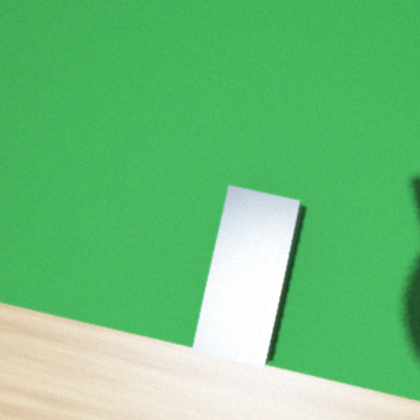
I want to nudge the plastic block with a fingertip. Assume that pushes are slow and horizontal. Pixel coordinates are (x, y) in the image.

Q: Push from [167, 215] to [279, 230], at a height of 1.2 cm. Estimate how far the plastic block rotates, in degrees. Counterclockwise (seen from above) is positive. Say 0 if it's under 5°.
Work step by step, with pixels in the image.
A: In the image, it goes mostly right.
The center of mass is at [249, 277].
The push's line passes above the center of mass.
Pushing right, above the center of mass, turns it clockwise.
Answer: -47
